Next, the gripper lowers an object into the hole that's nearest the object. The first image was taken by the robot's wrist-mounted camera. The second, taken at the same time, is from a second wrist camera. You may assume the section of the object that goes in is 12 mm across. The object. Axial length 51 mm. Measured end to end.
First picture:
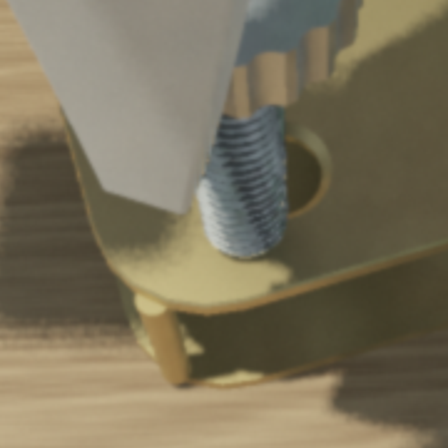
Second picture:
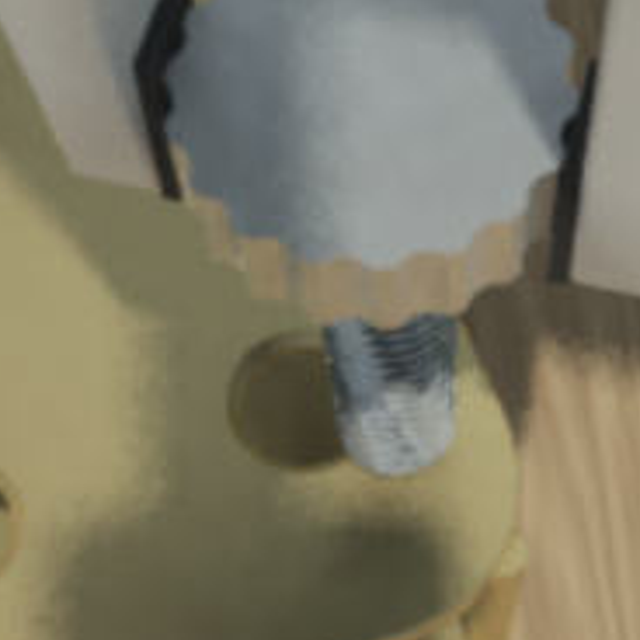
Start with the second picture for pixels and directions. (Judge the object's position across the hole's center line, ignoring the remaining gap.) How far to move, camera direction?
4 mm away from the camera.

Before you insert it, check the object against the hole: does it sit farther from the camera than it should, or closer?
Closer

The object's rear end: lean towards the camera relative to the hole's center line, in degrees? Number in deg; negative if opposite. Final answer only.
0

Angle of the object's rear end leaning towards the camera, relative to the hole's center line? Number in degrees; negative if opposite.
0

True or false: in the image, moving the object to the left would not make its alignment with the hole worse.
True

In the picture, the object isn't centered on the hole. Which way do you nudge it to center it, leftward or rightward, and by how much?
Leftward, 9 mm
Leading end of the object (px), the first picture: (245, 221)
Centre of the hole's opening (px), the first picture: (274, 169)
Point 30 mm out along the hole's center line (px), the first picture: (265, 35)
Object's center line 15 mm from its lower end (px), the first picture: (239, 160)
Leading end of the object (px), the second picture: (397, 423)
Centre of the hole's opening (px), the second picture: (305, 399)
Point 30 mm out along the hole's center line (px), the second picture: (286, 232)
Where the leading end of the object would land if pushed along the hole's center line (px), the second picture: (397, 429)
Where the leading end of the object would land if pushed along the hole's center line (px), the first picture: (246, 226)

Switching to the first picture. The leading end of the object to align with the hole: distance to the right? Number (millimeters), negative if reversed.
+5
